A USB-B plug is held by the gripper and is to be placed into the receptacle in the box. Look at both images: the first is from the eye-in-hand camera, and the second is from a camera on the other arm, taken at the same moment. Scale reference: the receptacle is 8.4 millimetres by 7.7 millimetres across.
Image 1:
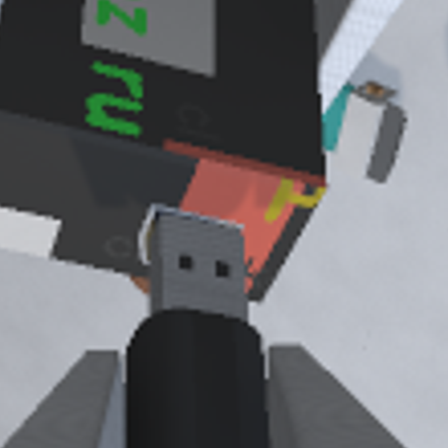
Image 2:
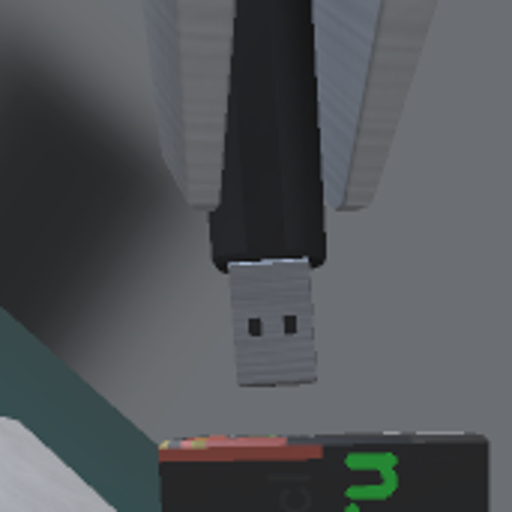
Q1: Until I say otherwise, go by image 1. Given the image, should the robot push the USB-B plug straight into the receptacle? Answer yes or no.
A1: No. Tilt the USB-B plug's rear end 2° to the left, pivoting on its tip. Move the USB-B plug 5.9 mm away from the viewer. Then guide it straight in.
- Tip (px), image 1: (190, 244)
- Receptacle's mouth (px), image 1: (185, 242)
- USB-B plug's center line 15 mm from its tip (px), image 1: (194, 372)
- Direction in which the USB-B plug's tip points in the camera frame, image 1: [-0.02, -0.81, 0.59]
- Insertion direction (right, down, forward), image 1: [0.02, -0.80, 0.60]
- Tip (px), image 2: (279, 385)
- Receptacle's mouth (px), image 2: (271, 436)
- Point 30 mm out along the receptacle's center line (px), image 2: (263, 151)
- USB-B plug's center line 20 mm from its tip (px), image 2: (264, 183)
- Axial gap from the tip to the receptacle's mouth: 5.5 mm
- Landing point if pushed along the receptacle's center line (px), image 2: (280, 437)
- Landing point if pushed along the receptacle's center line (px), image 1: (191, 202)
